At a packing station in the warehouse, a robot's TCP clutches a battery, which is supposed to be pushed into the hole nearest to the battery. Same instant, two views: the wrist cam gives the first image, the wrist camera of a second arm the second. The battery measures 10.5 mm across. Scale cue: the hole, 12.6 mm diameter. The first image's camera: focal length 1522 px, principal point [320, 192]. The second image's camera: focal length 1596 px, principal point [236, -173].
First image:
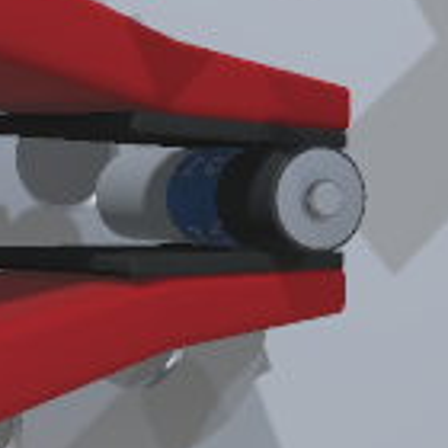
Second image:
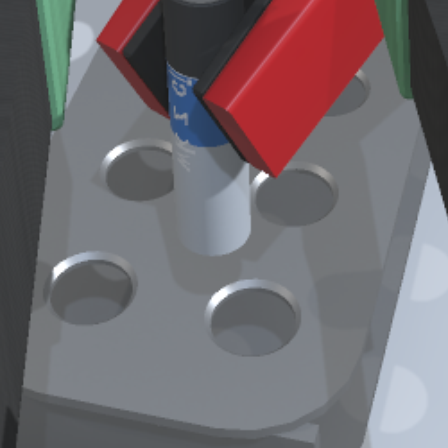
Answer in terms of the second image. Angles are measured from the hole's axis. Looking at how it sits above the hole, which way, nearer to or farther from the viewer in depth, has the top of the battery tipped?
Away from the viewer
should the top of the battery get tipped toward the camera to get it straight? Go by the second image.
yes
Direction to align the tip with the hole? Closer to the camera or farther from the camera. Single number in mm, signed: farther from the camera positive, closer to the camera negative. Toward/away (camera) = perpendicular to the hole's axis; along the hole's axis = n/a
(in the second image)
-2.1
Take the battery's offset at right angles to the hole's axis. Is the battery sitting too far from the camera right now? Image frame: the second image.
Yes
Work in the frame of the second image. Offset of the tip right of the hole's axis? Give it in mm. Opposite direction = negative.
-4.5
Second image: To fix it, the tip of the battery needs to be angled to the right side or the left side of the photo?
It needs to be angled to the right side.
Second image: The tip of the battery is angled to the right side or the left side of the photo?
It is angled to the left side.
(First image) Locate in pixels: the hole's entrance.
[68, 157]
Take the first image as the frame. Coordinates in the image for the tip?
[135, 195]
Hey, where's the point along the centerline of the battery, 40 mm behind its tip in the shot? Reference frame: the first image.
[300, 198]
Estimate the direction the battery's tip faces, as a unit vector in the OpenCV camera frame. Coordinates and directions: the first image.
[-0.50, 0.00, 0.86]
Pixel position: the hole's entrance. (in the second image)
[252, 316]
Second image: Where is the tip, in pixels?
[214, 230]
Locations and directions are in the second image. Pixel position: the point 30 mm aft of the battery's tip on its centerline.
[206, 65]
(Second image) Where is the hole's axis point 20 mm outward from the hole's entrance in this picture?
[245, 220]
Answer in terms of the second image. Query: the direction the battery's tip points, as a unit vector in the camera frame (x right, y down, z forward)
[0.03, 0.86, 0.51]
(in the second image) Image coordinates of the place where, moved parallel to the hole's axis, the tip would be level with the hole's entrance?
[221, 308]
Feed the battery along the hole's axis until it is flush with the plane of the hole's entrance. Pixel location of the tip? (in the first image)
[79, 194]
